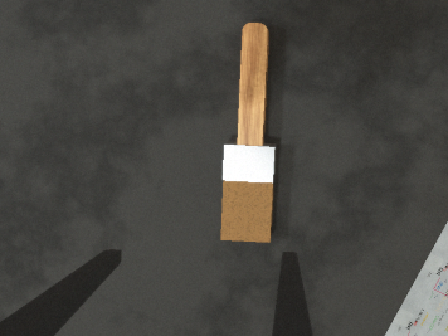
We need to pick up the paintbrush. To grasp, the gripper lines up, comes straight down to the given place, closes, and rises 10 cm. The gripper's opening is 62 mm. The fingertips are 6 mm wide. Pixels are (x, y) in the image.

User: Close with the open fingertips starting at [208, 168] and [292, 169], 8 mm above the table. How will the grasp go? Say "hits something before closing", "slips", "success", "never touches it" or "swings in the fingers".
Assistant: success
